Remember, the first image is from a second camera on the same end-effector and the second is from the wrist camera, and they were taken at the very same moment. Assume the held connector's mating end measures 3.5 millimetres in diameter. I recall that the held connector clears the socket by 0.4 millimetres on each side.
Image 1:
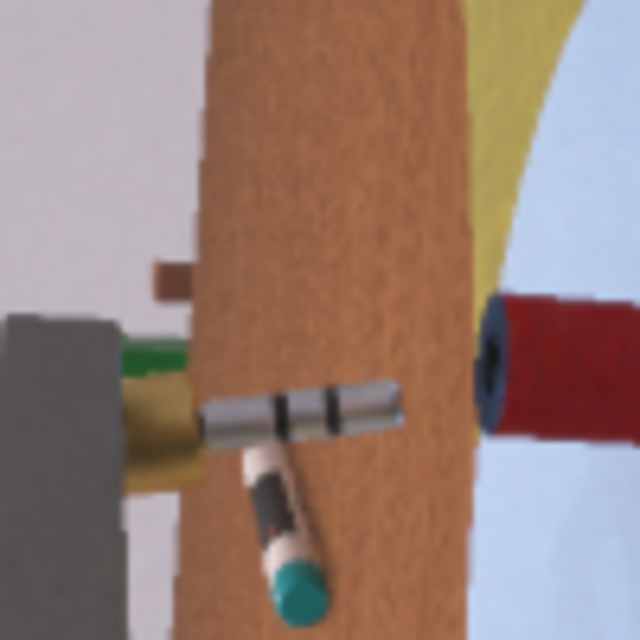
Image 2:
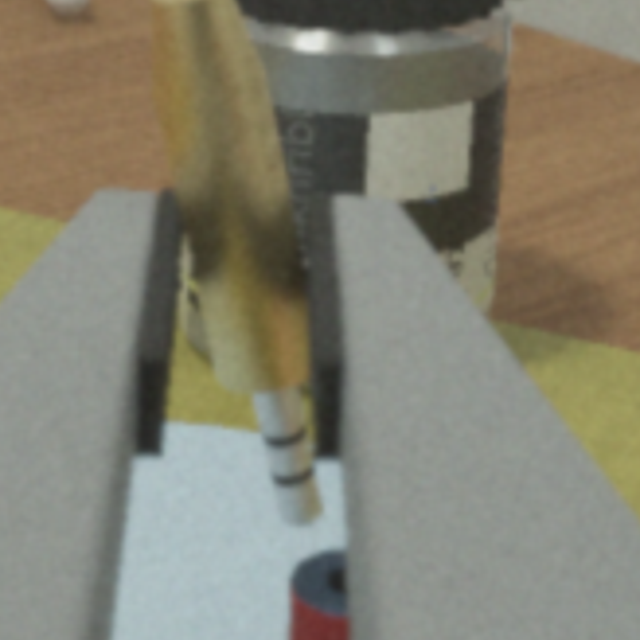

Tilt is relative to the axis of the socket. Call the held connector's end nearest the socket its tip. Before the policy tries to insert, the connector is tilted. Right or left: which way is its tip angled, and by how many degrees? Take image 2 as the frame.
Right, 12 degrees

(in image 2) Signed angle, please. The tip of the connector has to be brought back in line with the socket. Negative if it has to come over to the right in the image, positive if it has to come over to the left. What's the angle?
12°

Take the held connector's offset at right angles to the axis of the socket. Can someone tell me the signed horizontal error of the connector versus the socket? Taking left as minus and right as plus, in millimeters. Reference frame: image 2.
-4 mm

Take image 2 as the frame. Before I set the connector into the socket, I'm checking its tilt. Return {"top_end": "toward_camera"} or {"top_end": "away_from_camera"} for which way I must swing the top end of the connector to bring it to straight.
{"top_end": "away_from_camera"}

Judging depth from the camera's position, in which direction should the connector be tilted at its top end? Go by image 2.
Away from the camera's position

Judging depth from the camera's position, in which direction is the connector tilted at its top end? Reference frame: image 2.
Toward the camera's position
